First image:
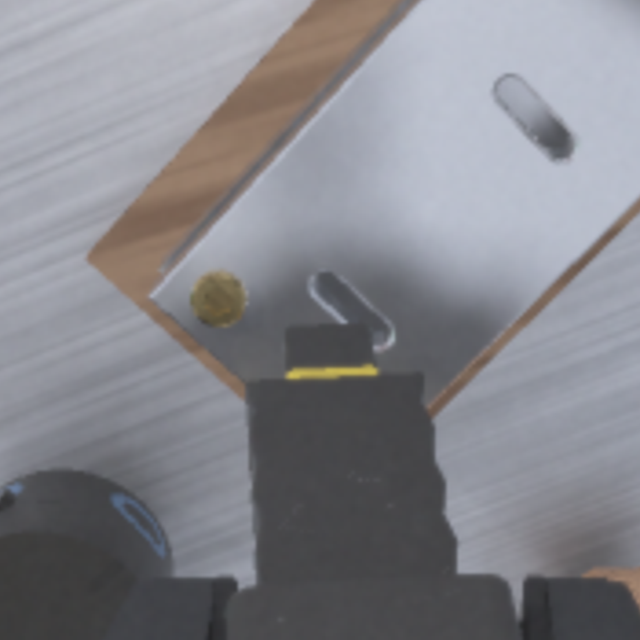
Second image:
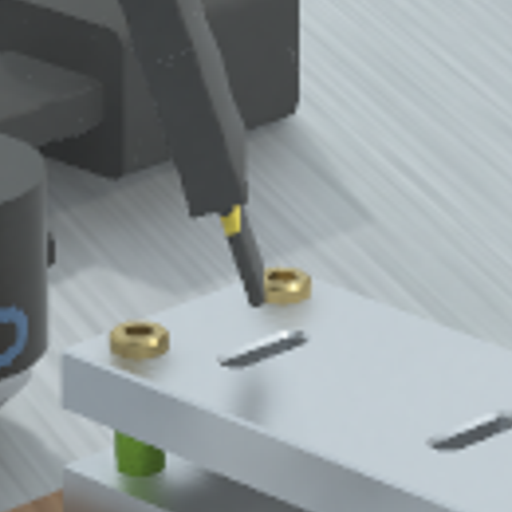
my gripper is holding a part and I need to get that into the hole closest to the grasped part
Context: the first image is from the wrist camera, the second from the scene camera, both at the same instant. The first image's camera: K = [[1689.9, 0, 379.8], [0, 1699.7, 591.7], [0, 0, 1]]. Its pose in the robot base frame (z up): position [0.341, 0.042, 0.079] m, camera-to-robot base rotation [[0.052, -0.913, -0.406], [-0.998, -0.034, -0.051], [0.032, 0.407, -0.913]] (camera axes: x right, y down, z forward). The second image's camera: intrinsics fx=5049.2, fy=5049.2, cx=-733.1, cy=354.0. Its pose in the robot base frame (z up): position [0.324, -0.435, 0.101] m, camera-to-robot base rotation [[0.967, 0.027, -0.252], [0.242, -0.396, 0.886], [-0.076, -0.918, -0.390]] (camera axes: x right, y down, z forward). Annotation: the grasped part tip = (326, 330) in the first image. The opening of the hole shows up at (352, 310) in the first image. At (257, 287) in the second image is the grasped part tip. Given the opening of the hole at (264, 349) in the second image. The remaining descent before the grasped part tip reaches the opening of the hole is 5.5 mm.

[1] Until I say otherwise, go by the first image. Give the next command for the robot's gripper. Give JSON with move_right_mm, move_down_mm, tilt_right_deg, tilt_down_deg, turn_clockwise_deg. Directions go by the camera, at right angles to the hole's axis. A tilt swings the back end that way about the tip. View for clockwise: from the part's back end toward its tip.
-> {"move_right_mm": 2.8, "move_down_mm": -0.7, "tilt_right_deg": -3, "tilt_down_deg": -17, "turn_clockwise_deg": 45}
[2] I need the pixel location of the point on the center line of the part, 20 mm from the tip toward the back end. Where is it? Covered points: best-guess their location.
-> (340, 440)
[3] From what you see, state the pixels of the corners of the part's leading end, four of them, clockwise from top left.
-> (285, 326), (367, 322), (367, 334), (286, 338)
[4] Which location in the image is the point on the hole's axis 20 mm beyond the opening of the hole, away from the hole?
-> (355, 362)
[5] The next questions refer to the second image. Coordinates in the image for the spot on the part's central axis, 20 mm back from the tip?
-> (197, 112)
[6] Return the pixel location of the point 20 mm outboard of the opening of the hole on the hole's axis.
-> (264, 162)
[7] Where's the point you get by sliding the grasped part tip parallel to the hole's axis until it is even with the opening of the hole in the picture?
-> (257, 337)
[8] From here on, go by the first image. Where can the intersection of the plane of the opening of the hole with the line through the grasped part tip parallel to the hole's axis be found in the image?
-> (326, 316)
